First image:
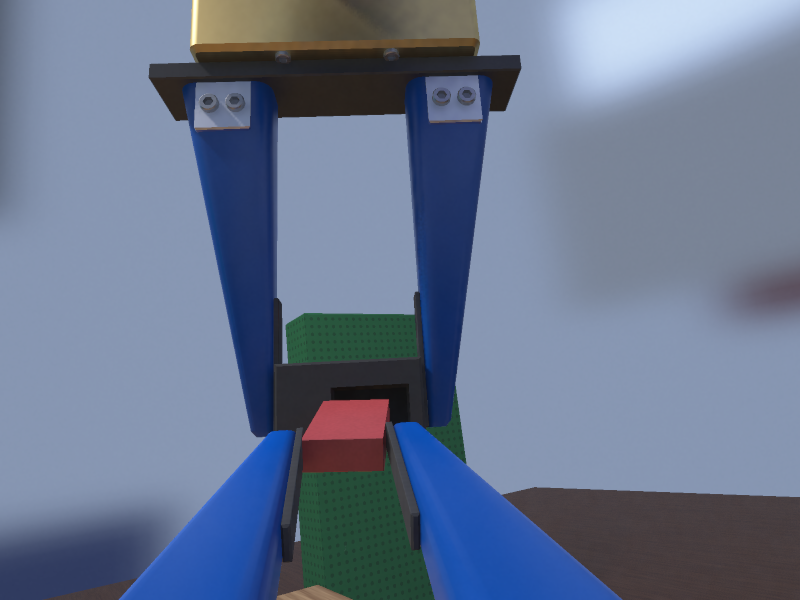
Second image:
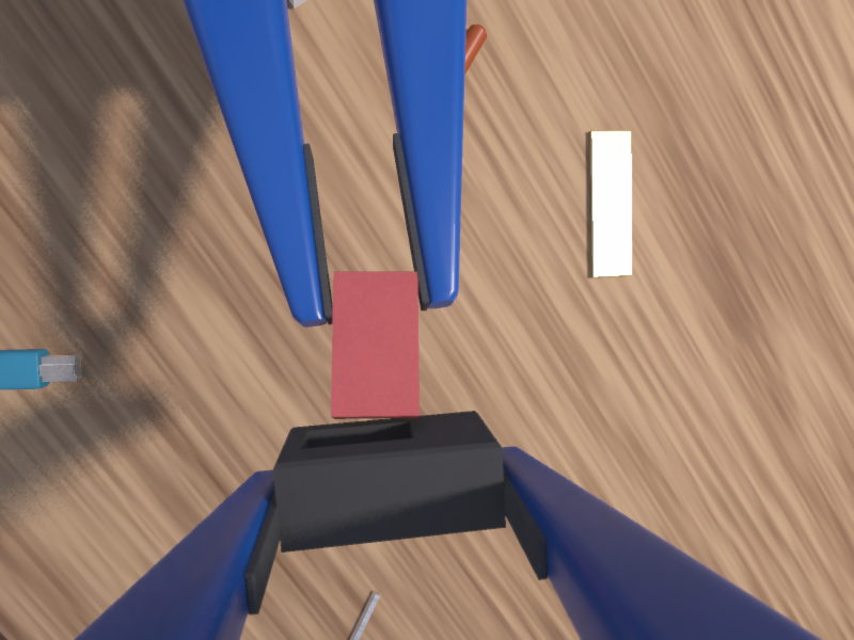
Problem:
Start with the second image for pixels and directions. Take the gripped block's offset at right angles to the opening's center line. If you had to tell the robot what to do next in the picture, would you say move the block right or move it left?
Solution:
I'd say move it left.
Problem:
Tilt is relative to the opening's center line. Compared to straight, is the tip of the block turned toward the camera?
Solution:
Yes
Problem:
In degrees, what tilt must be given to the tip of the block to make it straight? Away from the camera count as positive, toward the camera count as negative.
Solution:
+19°
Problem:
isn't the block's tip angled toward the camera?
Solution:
yes
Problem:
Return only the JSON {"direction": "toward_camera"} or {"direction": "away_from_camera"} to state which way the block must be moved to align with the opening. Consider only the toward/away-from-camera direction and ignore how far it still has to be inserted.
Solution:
{"direction": "toward_camera"}
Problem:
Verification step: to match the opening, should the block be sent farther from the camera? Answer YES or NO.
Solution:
NO
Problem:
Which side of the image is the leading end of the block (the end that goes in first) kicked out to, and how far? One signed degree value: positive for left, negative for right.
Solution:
5°
